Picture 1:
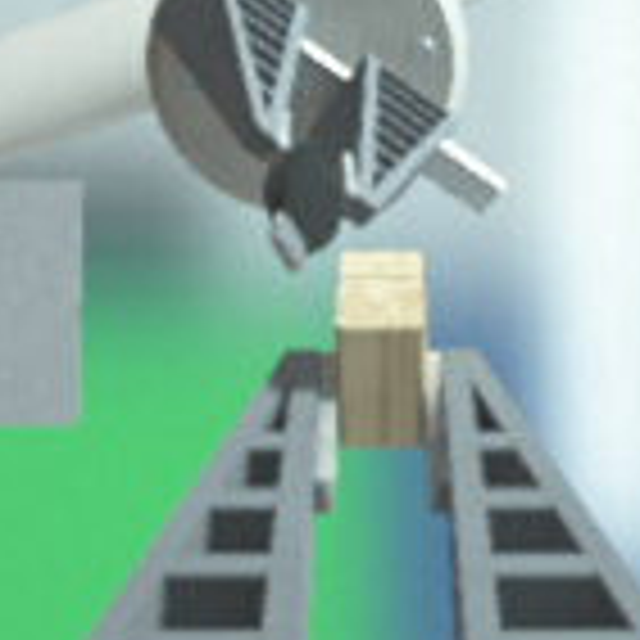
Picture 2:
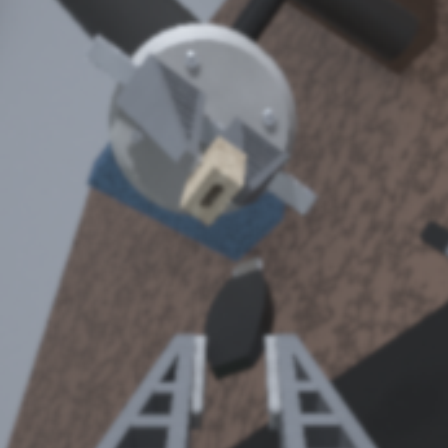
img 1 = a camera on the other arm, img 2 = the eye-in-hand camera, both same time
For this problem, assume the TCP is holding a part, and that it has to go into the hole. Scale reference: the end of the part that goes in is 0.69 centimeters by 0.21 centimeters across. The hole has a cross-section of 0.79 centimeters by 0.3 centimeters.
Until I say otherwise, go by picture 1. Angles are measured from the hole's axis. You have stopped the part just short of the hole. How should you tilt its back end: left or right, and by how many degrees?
Left, 3°
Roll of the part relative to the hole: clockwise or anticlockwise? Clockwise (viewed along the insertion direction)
Clockwise
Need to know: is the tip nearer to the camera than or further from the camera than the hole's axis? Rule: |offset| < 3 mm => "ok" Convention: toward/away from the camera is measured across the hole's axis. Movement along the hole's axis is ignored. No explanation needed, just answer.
ok
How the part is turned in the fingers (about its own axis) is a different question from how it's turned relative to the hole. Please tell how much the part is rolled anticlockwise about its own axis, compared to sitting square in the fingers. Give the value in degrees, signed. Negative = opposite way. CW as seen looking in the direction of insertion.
23
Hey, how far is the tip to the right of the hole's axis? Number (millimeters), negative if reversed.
-12.4
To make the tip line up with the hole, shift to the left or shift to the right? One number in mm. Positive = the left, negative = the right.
-12.4
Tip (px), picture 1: [284, 253]
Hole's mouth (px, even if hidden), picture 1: [381, 306]
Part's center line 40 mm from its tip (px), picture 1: [312, 172]
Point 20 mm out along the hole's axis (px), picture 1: [381, 253]
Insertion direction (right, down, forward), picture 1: [0.00, 0.23, -0.97]
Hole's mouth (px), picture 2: [211, 196]
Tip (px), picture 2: [248, 264]
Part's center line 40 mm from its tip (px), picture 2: [234, 350]
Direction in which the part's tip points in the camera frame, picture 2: [0.06, -0.35, 0.93]
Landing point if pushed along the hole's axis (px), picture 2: [250, 227]
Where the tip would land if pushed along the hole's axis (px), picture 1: [273, 311]
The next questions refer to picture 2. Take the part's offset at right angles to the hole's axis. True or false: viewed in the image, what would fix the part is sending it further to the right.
False
